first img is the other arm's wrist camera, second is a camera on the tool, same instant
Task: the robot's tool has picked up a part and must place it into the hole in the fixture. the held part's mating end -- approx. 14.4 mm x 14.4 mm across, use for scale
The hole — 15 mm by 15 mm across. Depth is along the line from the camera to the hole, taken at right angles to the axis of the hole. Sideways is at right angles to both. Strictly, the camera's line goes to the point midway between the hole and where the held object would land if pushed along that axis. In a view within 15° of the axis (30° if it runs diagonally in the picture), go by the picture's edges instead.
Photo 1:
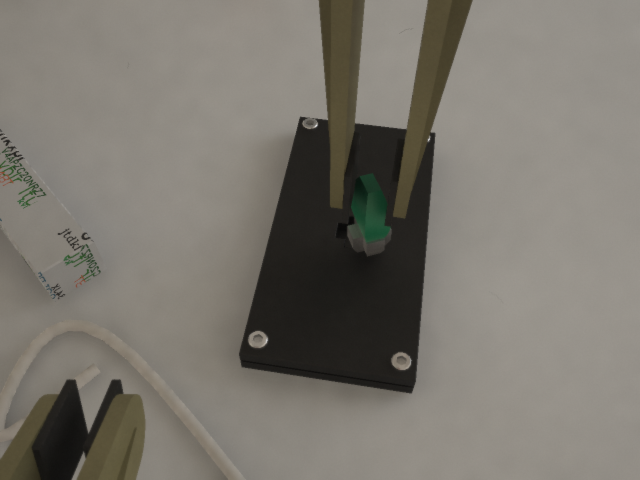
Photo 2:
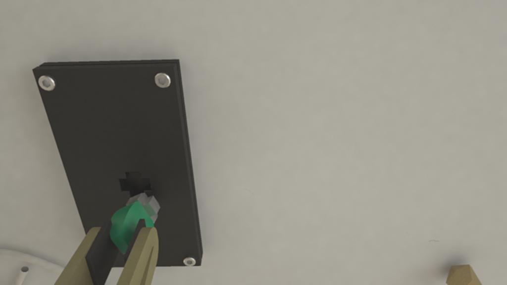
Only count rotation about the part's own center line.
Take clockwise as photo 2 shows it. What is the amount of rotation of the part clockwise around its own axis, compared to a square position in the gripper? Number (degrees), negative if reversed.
-27
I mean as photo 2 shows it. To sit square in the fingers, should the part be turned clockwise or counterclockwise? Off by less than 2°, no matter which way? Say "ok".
clockwise
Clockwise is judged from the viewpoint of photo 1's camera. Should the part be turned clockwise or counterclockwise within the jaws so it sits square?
clockwise
